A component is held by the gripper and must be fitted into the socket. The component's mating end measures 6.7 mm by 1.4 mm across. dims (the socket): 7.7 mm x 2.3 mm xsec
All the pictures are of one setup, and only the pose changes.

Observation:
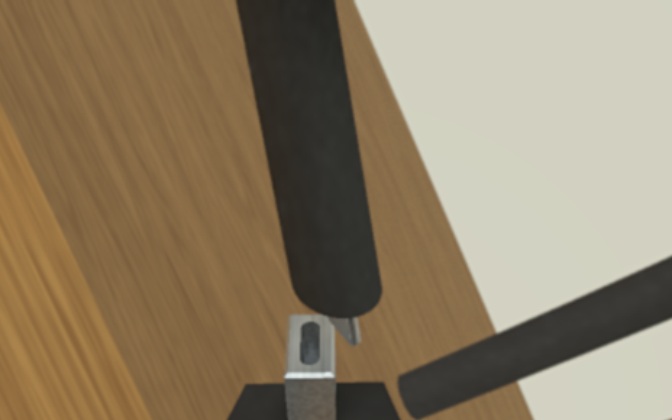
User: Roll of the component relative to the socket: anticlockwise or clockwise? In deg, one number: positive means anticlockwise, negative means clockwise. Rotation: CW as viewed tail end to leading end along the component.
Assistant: +27
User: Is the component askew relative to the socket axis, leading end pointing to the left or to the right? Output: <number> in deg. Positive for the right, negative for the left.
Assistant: +7
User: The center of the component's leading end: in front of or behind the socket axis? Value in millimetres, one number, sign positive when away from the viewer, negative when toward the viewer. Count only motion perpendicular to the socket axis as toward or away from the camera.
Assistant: +0.2
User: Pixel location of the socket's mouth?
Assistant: (310, 342)

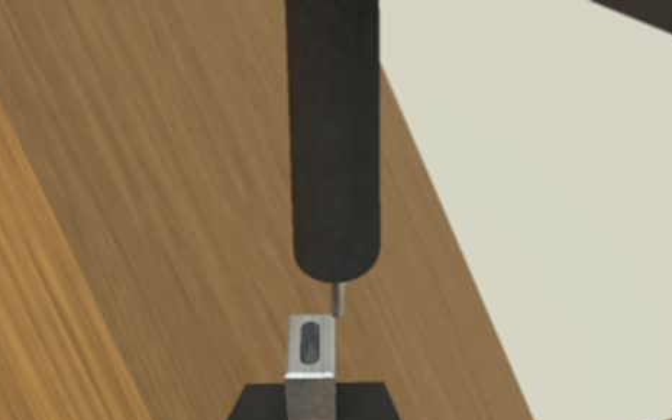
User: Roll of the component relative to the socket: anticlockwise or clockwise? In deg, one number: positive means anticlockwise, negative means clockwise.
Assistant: -3
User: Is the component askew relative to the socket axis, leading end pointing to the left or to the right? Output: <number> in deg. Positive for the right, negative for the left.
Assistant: 0
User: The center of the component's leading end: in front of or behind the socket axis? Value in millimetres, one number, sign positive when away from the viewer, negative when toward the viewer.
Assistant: -0.5
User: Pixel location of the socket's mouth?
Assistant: (310, 342)

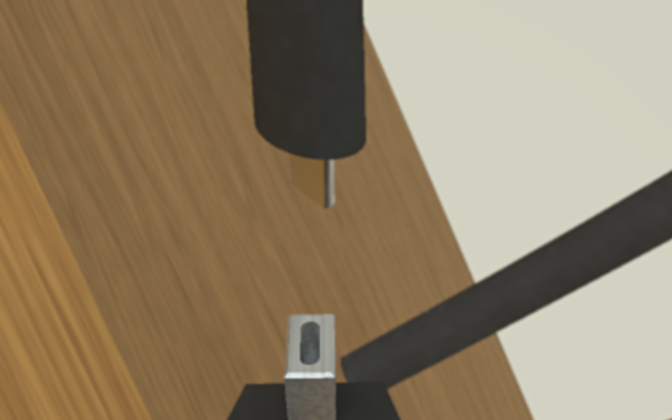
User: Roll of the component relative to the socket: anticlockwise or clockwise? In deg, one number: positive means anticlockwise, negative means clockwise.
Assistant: +35
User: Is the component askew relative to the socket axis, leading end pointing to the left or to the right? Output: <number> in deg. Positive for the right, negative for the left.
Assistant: 0
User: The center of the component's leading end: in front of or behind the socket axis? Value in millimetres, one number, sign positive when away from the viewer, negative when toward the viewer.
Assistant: +1.5
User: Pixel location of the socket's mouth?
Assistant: (310, 342)

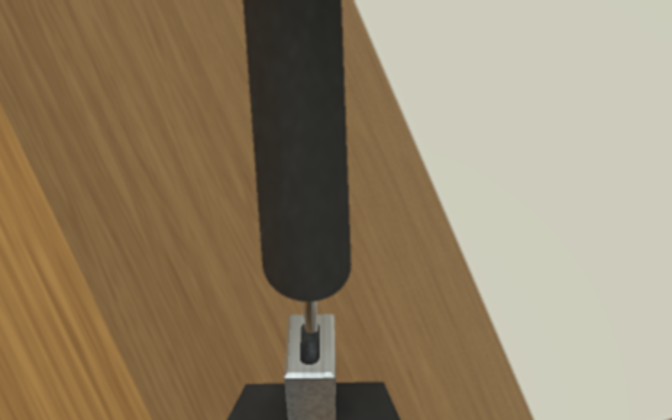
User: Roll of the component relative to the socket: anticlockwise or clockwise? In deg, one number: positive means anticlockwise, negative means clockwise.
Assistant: +6
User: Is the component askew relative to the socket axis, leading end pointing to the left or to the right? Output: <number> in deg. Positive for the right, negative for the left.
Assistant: 0
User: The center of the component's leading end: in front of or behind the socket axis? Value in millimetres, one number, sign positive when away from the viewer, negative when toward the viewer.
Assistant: -2.6
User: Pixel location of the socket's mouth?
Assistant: (310, 342)

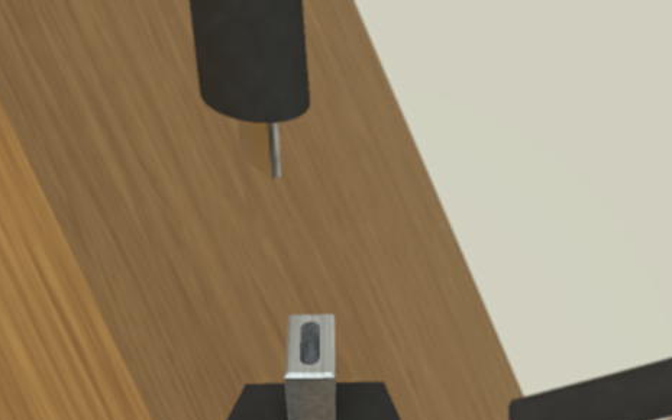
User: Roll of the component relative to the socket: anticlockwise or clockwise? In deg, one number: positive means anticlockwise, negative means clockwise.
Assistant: +33
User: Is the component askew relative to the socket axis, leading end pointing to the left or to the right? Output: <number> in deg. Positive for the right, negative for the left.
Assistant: 0
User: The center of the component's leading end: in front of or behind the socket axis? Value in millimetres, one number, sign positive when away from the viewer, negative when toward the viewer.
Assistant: +2.8
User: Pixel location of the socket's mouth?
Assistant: (310, 342)

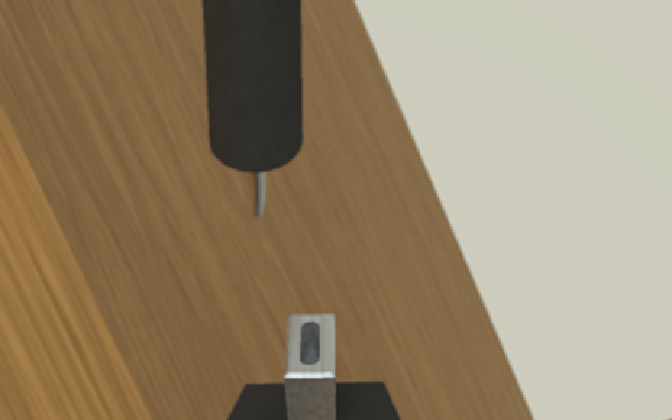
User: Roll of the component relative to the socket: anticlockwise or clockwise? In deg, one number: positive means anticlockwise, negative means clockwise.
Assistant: 0
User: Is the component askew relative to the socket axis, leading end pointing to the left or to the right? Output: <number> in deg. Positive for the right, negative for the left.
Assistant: -4
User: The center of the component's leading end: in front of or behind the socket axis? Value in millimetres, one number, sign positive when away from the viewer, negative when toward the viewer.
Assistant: +4.1
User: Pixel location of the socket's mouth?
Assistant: (310, 342)
